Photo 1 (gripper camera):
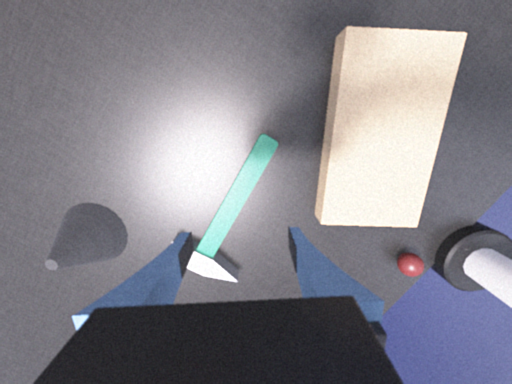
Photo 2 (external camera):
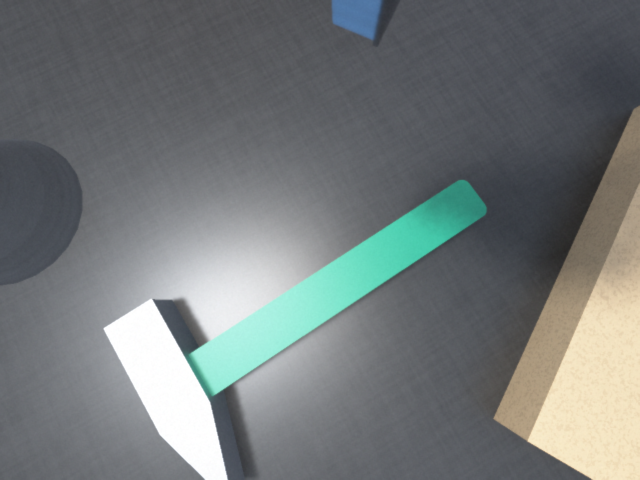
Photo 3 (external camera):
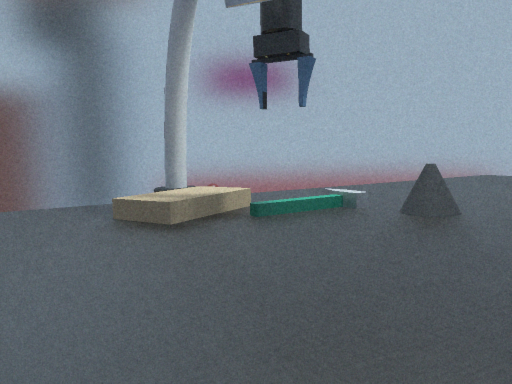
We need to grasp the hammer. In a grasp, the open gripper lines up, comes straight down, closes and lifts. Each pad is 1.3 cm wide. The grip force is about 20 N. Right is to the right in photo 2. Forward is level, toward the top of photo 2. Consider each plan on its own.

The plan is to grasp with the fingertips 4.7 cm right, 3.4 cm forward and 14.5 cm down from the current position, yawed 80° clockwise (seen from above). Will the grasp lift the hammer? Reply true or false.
false

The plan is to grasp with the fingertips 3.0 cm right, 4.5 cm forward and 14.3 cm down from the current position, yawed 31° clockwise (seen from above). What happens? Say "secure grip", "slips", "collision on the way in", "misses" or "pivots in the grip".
collision on the way in
